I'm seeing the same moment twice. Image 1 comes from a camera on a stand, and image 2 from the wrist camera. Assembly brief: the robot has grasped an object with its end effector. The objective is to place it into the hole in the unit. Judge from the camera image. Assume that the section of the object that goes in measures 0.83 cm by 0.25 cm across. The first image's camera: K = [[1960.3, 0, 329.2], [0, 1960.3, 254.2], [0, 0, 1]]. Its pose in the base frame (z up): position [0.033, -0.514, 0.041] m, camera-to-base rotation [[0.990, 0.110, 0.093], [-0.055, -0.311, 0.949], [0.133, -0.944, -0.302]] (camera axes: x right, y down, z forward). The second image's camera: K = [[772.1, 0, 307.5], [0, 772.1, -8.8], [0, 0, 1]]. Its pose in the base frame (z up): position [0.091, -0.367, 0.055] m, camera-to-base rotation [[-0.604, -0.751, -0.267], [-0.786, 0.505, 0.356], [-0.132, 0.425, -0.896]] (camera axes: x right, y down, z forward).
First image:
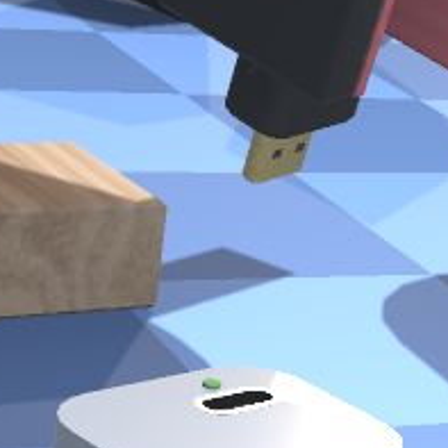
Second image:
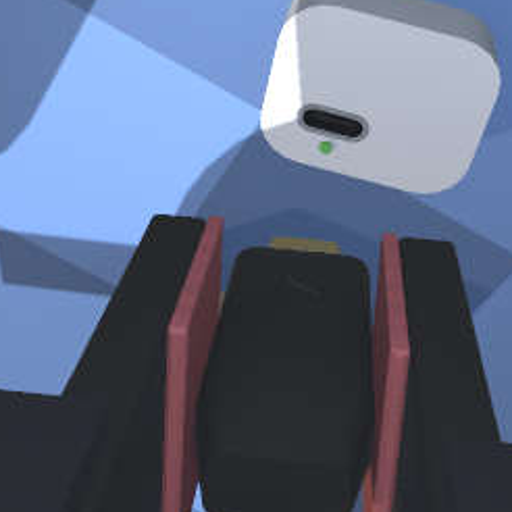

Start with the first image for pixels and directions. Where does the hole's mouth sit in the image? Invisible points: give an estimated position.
(238, 400)

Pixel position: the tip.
(271, 172)

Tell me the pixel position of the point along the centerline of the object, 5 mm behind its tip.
(284, 130)

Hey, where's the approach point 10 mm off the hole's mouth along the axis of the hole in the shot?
(249, 312)

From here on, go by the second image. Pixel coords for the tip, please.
(304, 247)

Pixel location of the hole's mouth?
(332, 123)

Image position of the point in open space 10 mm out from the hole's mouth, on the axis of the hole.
(325, 166)

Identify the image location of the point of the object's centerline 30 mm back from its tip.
(281, 451)

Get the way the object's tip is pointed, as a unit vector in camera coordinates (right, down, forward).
[0.06, -0.21, 0.98]

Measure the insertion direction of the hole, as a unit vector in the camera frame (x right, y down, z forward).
[0.13, -0.42, 0.90]

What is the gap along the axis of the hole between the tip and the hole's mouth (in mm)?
25.2 mm

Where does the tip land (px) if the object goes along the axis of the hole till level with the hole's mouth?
(328, 122)

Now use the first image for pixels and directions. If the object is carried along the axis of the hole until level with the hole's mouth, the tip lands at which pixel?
(241, 399)

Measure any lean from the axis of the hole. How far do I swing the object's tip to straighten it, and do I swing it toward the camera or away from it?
11°, toward the camera

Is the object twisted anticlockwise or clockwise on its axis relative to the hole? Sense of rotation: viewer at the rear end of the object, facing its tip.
anticlockwise

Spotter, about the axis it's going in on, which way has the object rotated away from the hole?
Counterclockwise

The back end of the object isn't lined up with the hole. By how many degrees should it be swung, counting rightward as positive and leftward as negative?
-8°

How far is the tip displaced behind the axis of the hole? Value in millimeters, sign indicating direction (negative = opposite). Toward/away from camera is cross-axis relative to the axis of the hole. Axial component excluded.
0.5

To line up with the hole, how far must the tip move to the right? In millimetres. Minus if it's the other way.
-0.4
